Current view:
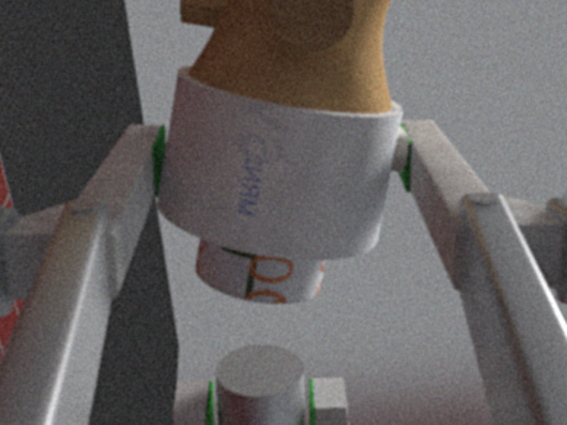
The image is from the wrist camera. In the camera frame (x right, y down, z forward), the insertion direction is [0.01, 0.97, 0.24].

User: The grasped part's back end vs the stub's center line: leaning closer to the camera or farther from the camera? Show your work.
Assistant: If it were straight, the grasped part would be seen about 62° from end-on
It's seen about 68° from end-on
Its back end leans 68 - 62 = 6° farther from the camera, so its leading end points closer to the camera
Answer: Farther
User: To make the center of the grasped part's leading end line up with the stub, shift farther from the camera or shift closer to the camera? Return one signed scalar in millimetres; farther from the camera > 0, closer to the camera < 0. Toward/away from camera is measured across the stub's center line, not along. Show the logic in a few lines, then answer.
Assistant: Leading end at (257, 277), stub at (260, 369)
Gap along the axis ≈ 23.7 mm
Pushed straight on, it lands at (259, 375)
Its miss has a component of 6.0 px closer to the camera
Scale that way ≈ 2.67 px/mm
Offset = 6.0 / 2.67 = 2.2 mm
Answer: 2.2
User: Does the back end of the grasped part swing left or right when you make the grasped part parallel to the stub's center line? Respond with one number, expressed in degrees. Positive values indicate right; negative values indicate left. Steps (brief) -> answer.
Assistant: Leading end at (257, 277)
50 mm back along its center line: (297, 47)
If it were straight, that would be at (252, 47)
The difference has a component of 46.0 px right
At about 4.95 px/mm, that's 46.0 / 4.95 = 9.3 mm
Its back end leans asin(9.3 / 50) = 11° that way, so its leading end points left
Answer: -11
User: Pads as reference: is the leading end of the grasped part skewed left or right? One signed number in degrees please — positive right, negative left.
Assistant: -11
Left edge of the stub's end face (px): (215, 370)
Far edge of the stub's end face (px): (259, 344)
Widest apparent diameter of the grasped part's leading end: 126 px
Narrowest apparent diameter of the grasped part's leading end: 48 px
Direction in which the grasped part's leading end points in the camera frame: [-0.17, 0.98, 0.13]
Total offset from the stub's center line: 2.3 mm
